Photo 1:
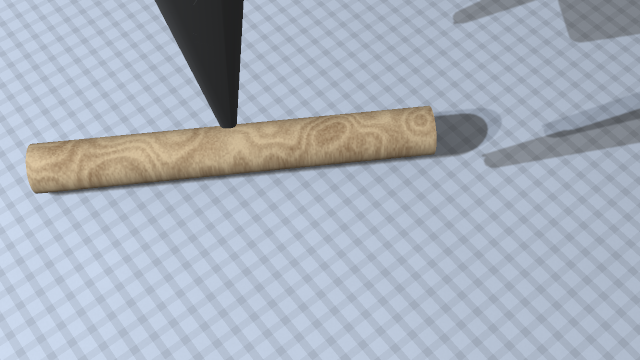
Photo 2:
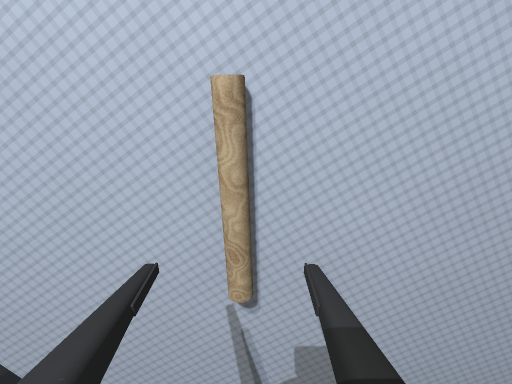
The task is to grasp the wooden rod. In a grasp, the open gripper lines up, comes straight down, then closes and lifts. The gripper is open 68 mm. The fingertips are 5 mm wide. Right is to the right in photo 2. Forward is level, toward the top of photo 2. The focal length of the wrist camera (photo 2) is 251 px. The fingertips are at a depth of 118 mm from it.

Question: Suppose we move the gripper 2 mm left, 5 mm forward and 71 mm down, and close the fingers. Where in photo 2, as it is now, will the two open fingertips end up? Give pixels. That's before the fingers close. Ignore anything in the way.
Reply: (190, 198) and (284, 199)

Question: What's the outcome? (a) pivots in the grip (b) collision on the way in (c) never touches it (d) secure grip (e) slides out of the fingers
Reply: d

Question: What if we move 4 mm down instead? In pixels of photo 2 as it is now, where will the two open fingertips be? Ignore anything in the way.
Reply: (161, 262) and (302, 262)

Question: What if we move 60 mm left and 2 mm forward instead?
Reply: (29, 264) and (176, 264)
